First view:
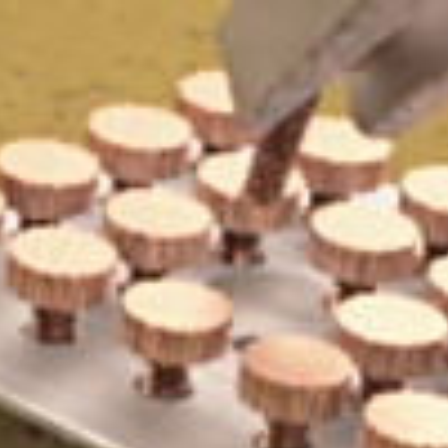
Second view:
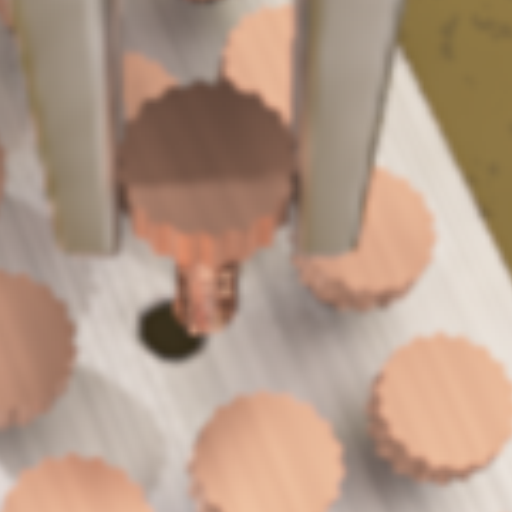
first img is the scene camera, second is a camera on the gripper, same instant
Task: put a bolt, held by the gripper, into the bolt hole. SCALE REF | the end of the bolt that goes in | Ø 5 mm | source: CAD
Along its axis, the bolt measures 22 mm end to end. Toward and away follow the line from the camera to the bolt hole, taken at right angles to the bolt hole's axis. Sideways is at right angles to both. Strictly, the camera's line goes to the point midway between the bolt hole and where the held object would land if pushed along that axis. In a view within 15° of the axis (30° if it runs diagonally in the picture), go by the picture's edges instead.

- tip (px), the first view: (258, 200)
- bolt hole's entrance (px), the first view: (259, 345)
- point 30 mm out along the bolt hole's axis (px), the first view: (303, 91)
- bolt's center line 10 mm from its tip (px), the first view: (289, 116)
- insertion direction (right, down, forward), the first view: [-0.05, 0.82, 0.58]
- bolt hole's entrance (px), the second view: (172, 328)
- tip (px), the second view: (207, 306)
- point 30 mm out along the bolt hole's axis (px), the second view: (241, 160)
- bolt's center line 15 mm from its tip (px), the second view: (207, 210)
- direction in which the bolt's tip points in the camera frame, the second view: [0.00, 0.38, 0.92]
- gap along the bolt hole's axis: 15.3 mm
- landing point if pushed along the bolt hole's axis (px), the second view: (175, 378)
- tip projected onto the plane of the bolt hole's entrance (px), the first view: (237, 326)

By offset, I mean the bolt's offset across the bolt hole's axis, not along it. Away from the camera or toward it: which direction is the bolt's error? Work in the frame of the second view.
Toward the camera.

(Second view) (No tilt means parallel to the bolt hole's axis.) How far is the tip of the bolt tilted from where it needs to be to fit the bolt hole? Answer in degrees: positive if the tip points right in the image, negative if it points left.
+10°

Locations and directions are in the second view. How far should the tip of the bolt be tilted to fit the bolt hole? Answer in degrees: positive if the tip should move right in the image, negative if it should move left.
-10°
